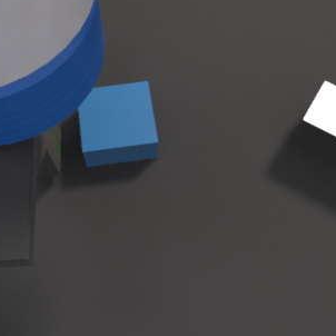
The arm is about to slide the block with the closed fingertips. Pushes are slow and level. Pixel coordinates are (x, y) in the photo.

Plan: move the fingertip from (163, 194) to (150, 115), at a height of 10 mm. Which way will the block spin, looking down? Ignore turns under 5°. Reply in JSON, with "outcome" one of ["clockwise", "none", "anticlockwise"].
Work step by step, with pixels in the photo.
In the photo, it goes mostly up.
The center of mass is at (117, 124).
The push's line passes right of the center of mass.
Pushing up, right of the center of mass, turns it counterclockwise.
Answer: {"outcome": "anticlockwise"}
